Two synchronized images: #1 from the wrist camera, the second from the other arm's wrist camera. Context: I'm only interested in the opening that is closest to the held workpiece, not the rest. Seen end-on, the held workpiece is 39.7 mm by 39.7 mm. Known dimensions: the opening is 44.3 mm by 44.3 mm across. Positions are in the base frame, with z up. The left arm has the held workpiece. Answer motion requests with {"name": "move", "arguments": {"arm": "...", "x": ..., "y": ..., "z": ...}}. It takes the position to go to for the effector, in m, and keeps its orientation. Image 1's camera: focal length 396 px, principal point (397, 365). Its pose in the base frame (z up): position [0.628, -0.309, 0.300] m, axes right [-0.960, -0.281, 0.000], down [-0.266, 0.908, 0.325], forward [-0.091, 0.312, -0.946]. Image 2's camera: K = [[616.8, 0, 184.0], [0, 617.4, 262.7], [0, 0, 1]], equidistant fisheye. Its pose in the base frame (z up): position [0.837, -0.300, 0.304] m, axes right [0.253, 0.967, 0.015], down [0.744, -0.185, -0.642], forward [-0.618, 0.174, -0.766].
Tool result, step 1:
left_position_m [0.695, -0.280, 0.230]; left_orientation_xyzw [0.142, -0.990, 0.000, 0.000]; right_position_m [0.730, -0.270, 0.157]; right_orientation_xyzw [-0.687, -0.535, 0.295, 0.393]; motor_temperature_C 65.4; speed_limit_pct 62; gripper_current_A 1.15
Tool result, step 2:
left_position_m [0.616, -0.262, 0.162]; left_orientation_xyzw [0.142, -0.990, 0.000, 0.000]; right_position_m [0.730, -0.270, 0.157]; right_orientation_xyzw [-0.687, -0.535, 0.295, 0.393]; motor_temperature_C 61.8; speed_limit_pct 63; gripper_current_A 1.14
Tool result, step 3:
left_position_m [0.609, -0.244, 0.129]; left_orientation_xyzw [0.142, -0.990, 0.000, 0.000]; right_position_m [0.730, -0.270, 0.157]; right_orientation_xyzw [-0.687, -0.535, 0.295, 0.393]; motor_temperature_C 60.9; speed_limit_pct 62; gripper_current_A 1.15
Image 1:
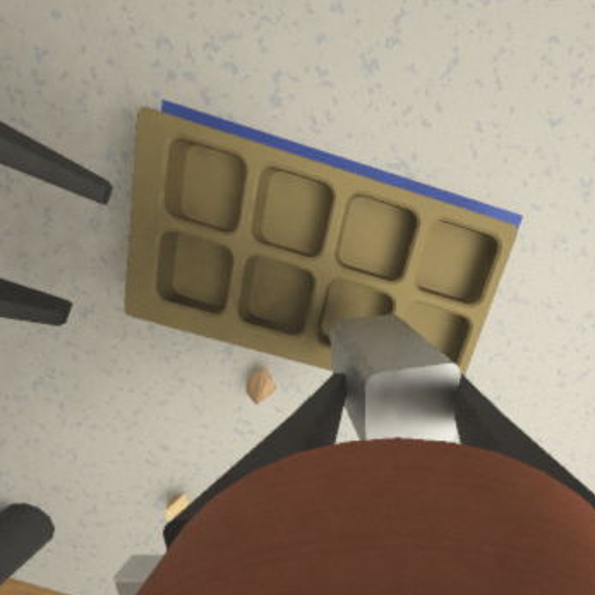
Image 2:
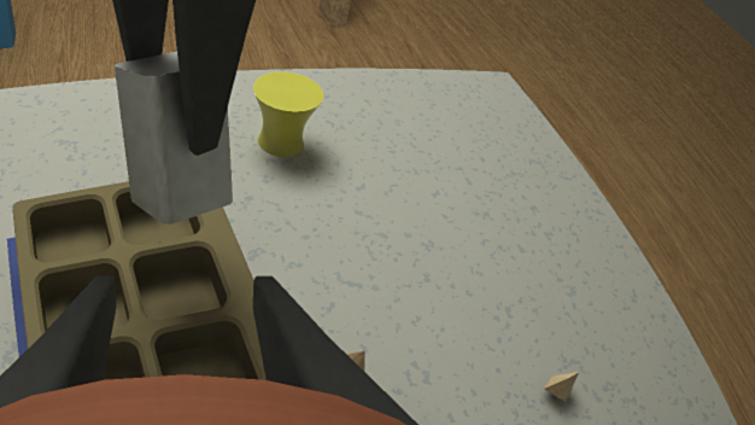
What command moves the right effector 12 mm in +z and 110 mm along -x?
{"name": "move", "arguments": {"arm": "right", "x": 0.620, "y": -0.270, "z": 0.169}}

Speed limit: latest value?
62%

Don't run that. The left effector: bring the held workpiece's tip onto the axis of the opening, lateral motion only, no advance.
{"name": "move", "arguments": {"arm": "left", "x": 0.622, "y": -0.248, "z": 0.129}}
